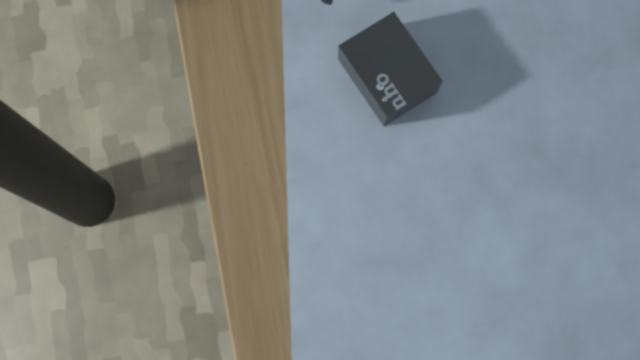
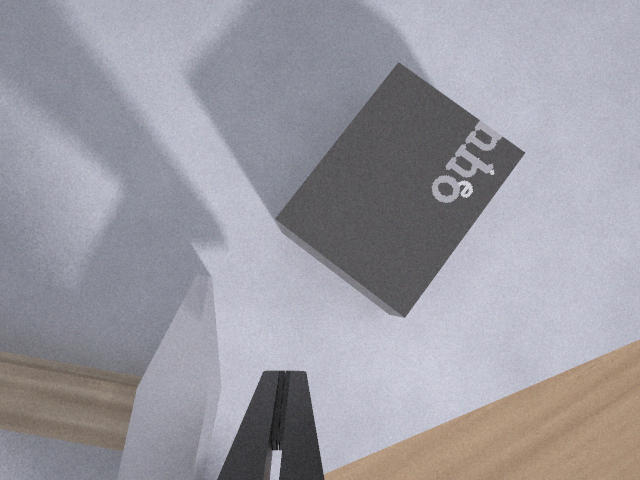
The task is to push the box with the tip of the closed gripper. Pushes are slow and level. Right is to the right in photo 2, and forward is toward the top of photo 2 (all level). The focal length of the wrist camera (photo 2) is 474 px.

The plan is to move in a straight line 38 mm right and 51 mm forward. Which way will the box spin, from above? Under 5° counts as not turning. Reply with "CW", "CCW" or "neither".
CCW

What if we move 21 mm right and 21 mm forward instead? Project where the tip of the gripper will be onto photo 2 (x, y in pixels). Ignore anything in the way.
(347, 310)

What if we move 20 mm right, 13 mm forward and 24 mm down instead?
(341, 330)

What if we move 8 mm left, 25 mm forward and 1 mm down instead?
(263, 298)

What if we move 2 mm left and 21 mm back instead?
(279, 439)
